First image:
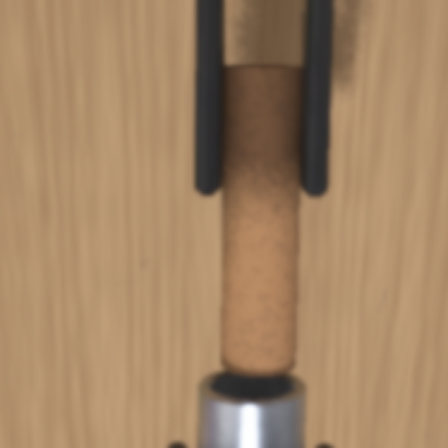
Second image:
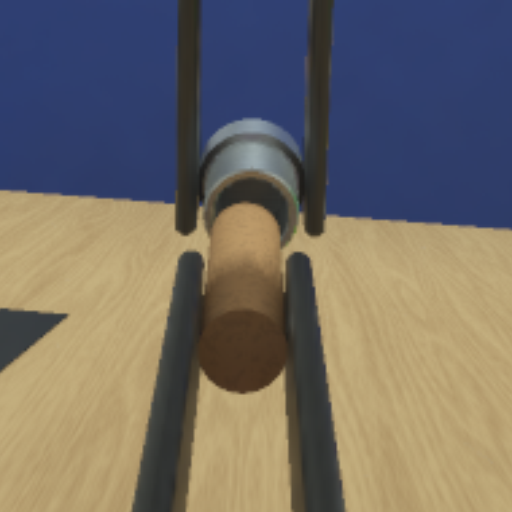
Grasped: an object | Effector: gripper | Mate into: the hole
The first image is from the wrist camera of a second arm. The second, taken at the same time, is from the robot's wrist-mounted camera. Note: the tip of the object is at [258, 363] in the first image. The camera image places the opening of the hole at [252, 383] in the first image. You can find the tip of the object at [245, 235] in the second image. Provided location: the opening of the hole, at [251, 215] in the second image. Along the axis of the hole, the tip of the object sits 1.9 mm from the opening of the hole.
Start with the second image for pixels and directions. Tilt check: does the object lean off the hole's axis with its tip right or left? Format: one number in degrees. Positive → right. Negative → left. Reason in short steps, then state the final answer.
Tip at [245, 235]
30 mm back along its center line: [243, 320]
If it were straight, that would be at [243, 322]
The difference has a component of 0.0 px right
At about 8.48 px/mm, that's 0.0 / 8.48 = 0.0 mm
Its rear end leans asin(0.0 / 30) = 0° that way
So: 0

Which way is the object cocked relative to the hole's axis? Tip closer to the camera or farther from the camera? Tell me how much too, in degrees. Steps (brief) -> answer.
Tip at [245, 235]
30 mm back along its center line: [243, 320]
If it were straight, that would be at [243, 322]
The difference has a component of 2.7 px closer to the camera
At about 7.97 px/mm, that's 2.7 / 7.97 = 0.3 mm
Its rear end leans asin(0.3 / 30) = 1° that way, so its tip points farther from the camera
So: 1° farther

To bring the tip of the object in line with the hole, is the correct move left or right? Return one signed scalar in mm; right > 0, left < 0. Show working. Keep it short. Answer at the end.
Tip at [245, 235], hole at [251, 215]
Gap along the axis ≈ 1.9 mm
Pushed straight in, it lands at [245, 231]
Its miss has a component of 5.4 px left
Scale that way ≈ 6.87 px/mm
Offset = 5.4 / 6.87 = 0.8 mm
So: 0.8

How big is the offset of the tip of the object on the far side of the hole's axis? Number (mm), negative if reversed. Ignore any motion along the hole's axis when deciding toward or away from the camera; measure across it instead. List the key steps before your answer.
The second image: tip at [245, 235], hole at [251, 215]
The first image: tip at [258, 363], hole at [252, 383]
Let g be the gap along the axis, d the offset away from the second image's camera, and s the offset to the right in the second image
s ≈ -0.8 mm
In the second image it looks 2.9 mm out along the axis: 0.32 g + 0.95 d + 0.01 s = 2.9
In the first image it looks 2.6 mm out along the axis: 0.94 g + 0.33 d = 2.6
Solving: g = 1.9 mm, d = 2.4 mm
So: 2.4
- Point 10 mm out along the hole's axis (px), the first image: [253, 308]
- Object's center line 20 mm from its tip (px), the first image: [260, 213]
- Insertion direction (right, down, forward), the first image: [-0.02, 0.98, 0.19]
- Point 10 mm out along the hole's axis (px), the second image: [250, 239]
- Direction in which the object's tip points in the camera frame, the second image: [-0.04, -0.15, 0.99]
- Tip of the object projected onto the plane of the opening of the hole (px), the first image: [258, 377]
